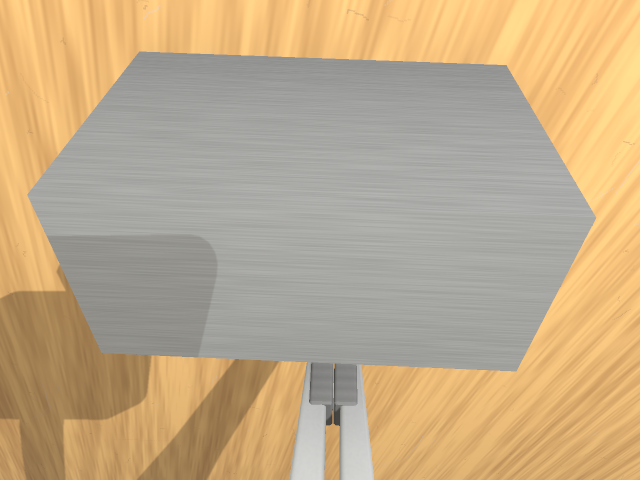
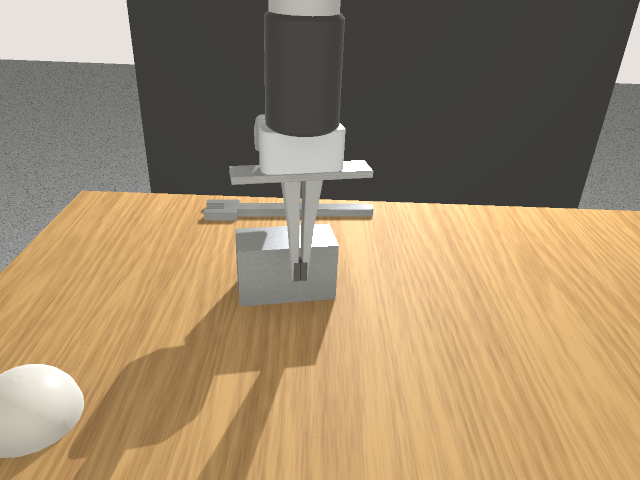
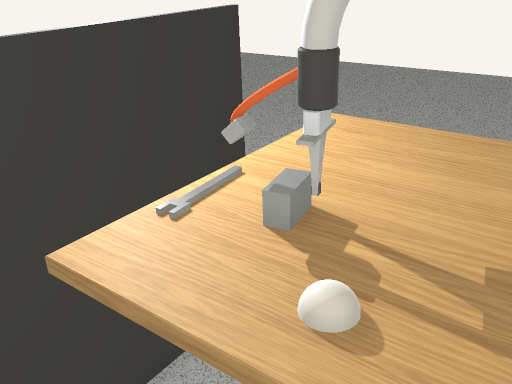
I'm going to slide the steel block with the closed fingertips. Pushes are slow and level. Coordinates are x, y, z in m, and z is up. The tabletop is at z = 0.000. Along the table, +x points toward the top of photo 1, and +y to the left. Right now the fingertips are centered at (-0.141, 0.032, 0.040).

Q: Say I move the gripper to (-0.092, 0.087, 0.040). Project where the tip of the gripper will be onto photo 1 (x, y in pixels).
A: (73, 204)

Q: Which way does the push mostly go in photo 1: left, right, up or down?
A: left

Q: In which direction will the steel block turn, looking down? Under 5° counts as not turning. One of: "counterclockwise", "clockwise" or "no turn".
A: clockwise

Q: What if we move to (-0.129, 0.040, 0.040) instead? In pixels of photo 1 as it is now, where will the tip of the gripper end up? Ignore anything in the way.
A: (305, 323)

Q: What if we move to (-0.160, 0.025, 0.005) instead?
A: (354, 297)
